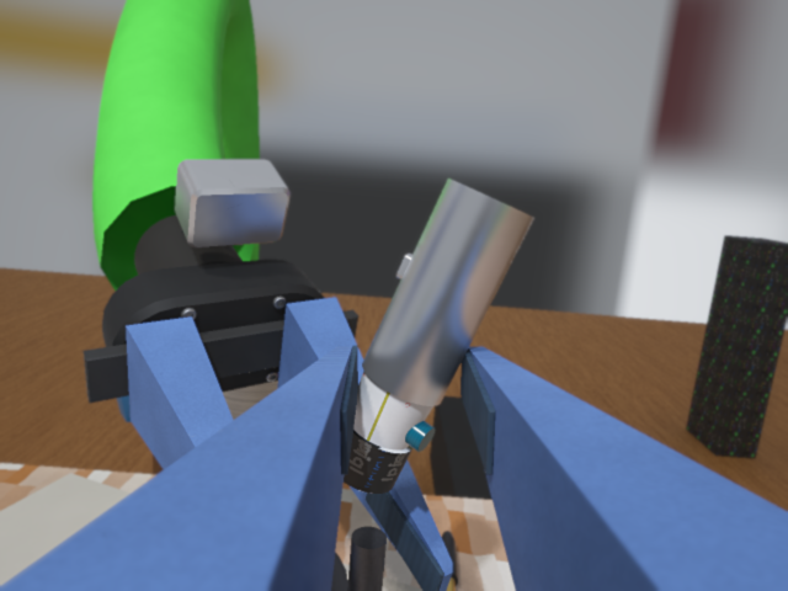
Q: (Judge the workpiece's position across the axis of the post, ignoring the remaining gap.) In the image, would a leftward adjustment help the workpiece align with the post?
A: No

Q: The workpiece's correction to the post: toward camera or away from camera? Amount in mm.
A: Toward camera, 7.2 mm.

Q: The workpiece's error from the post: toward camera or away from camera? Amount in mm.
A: Away from camera, 7.2 mm.

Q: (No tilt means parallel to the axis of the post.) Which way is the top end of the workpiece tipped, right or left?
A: It's tipped right.

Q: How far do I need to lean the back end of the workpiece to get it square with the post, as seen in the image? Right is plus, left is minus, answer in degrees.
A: -20°

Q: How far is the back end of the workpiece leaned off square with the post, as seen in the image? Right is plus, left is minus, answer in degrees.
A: 20°
